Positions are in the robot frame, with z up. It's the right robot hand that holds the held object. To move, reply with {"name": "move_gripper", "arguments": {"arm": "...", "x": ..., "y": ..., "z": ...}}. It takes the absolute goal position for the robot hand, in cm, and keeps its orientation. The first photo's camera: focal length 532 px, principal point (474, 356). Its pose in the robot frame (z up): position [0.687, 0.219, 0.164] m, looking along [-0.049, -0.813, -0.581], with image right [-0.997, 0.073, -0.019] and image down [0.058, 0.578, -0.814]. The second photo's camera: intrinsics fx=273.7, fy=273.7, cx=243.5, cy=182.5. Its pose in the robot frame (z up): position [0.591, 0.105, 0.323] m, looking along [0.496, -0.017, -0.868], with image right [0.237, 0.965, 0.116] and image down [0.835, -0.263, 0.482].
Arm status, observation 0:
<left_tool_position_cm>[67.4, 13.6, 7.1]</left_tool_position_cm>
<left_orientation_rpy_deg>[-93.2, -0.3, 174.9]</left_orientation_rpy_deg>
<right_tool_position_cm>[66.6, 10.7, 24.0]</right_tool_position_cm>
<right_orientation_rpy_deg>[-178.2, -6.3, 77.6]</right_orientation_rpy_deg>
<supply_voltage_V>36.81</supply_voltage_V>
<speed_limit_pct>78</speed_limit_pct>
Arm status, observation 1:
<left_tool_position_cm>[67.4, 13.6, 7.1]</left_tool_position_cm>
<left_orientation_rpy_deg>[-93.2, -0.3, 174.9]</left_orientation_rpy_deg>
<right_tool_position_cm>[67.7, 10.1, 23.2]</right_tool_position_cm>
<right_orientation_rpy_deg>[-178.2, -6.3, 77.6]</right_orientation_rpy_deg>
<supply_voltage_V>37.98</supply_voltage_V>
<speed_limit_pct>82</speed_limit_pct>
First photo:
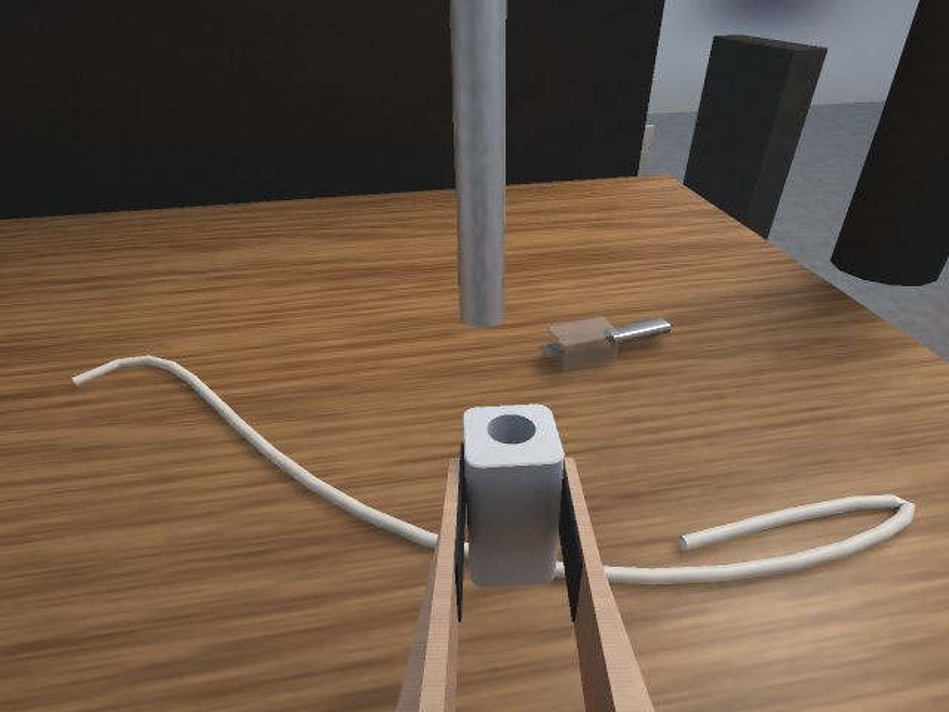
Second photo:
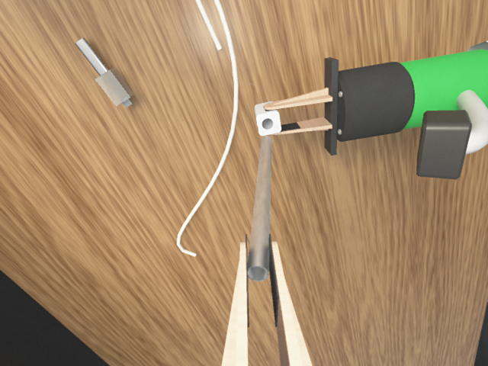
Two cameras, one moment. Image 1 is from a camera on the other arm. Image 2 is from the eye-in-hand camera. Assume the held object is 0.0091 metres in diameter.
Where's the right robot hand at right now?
[67.7, 10.1, 23.2]
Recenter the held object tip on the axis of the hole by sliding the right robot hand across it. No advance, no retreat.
{"name": "move_gripper", "arguments": {"arm": "right", "x": 67.1, "y": 10.5, "z": 23.2}}
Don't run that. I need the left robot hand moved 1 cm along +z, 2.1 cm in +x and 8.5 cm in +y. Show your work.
Now at [67.4, 13.6, 7.1]
Move by [2.1, 8.5, 1.0]
x: 67.4 + 2.1 = 69.5
y: 13.6 + 8.5 = 22.1
z: 7.1 + 1.0 = 8.1
Final answer: {"name": "move_gripper", "arguments": {"arm": "left", "x": 69.5, "y": 22.1, "z": 8.1}}
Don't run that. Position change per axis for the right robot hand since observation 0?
[1.1, -0.6, -0.8]
